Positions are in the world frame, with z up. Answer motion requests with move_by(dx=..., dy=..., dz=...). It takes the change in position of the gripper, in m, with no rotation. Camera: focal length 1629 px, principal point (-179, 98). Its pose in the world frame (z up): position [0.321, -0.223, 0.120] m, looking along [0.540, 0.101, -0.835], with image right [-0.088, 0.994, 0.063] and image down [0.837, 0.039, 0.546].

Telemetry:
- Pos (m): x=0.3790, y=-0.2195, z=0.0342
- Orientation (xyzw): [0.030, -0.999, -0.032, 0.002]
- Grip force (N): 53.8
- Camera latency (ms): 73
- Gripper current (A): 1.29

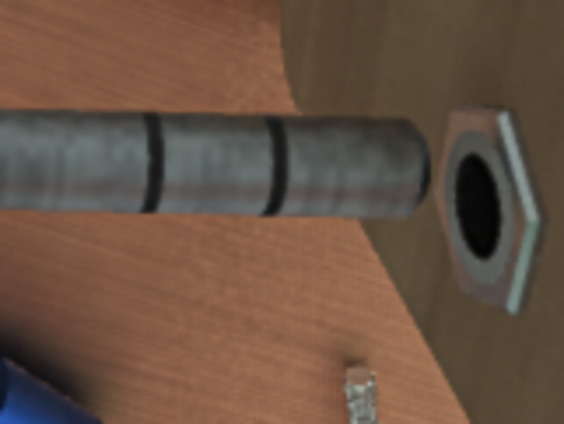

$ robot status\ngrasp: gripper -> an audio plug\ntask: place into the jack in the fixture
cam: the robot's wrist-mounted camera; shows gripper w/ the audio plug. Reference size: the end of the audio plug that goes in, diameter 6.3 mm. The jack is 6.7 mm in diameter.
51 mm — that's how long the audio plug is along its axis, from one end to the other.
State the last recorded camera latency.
73 ms
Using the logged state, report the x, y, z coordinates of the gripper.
x=0.3790, y=-0.2195, z=0.0342
